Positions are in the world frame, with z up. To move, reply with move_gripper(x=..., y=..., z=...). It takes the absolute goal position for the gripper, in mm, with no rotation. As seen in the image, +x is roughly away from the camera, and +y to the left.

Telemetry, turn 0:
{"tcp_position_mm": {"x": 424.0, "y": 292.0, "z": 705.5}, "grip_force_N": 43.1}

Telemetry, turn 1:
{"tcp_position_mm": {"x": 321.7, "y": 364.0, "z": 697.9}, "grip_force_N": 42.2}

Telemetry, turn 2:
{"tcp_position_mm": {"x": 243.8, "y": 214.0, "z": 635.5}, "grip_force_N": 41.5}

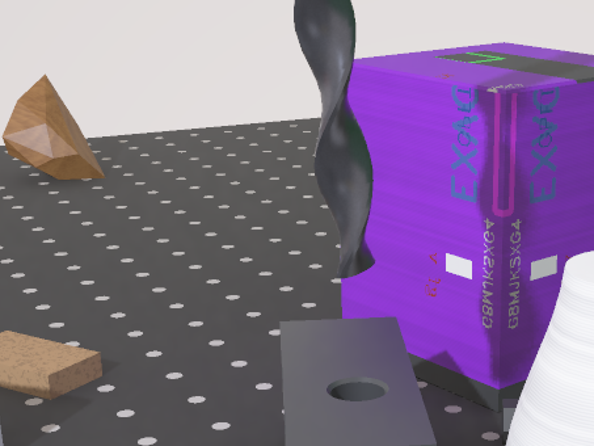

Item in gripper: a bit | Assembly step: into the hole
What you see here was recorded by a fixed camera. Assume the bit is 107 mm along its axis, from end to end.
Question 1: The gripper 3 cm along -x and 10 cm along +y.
move_gripper(x=213.8, y=314.0, z=635.5)
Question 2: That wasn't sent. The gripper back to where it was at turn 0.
move_gripper(x=424.0, y=292.0, z=705.5)
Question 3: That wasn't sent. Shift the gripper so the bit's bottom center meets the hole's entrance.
move_gripper(x=248.2, y=213.9, z=610.2)
